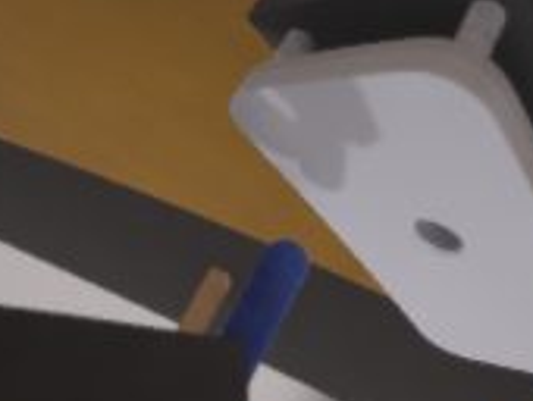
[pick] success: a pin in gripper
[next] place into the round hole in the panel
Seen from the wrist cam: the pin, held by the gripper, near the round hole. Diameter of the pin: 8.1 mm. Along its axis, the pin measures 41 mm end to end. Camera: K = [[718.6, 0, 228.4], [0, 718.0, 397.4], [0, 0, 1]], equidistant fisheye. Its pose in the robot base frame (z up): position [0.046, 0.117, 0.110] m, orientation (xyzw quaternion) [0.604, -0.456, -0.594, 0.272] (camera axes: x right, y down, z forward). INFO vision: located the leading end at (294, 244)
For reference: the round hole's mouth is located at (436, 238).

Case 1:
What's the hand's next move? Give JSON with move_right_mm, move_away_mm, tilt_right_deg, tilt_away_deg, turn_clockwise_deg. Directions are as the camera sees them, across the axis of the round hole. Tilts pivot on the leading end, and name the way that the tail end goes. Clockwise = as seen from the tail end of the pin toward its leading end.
{"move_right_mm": 20.8, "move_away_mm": -3.9, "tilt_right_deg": -1, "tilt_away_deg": 3, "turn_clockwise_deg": 0}
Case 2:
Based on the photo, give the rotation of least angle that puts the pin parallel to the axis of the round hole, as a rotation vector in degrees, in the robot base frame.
[-2, -3, 0]
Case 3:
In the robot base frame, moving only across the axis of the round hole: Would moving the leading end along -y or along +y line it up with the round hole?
-y
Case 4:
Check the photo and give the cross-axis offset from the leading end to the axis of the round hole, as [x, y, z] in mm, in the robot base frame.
[0.8, -21.1, 0.0]
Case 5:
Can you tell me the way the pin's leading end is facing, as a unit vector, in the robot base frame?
[-0.05, 0.03, -1.00]
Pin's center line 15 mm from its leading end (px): (255, 318)
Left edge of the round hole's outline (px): (413, 226)
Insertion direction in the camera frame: [0.47, -0.87, 0.15]
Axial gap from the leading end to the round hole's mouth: 11.2 mm
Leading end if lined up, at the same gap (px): (410, 294)
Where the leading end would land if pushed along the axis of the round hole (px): (323, 192)
